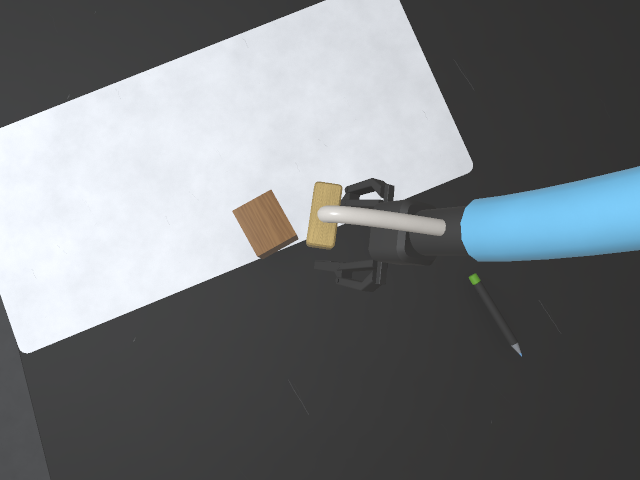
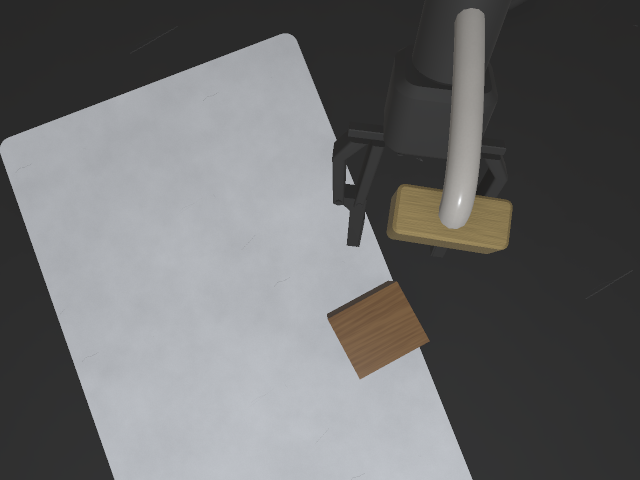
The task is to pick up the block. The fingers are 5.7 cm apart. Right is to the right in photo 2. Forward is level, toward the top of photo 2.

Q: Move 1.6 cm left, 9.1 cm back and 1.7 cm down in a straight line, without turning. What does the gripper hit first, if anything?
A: The block
